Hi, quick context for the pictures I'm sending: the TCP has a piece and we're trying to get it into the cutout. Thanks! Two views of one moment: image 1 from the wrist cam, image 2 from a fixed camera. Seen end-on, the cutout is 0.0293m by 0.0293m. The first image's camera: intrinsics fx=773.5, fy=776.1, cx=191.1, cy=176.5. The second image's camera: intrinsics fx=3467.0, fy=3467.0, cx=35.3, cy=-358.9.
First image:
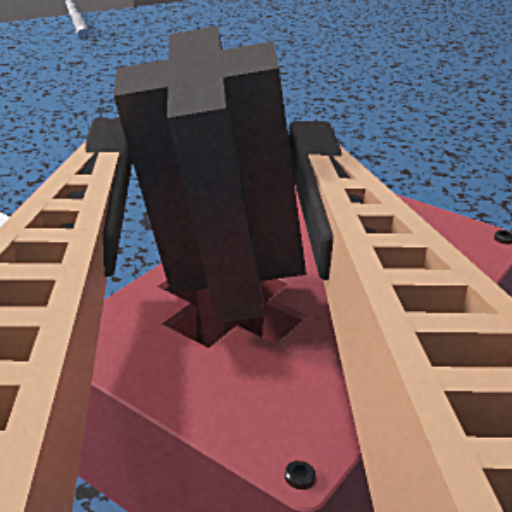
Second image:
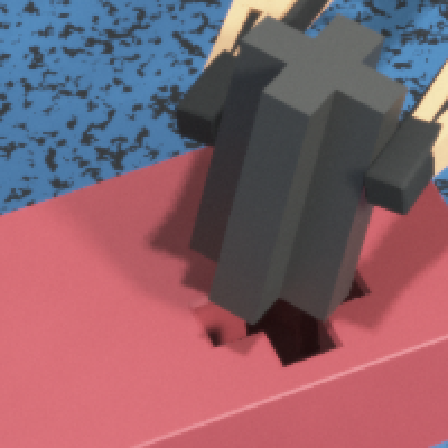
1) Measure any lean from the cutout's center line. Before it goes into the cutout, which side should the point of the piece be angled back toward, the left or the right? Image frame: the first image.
It should be angled back toward the left.
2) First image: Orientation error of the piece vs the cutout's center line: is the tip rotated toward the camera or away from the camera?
away
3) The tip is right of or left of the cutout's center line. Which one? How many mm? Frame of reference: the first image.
right, 0.8 mm
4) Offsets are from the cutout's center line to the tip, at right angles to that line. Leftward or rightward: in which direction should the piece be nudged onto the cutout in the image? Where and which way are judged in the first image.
Leftward
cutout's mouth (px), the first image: (231, 300)
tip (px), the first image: (236, 268)
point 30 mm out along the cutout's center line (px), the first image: (237, 174)
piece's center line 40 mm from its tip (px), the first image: (203, 110)
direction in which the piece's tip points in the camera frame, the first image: [0.18, 0.78, 0.60]
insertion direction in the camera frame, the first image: [-0.02, 0.90, 0.44]
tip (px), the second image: (268, 270)
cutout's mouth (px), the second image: (278, 297)
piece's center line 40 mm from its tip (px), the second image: (314, 102)
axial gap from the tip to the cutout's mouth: 7.6 mm
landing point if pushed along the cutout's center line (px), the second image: (271, 299)
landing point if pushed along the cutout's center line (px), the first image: (235, 298)
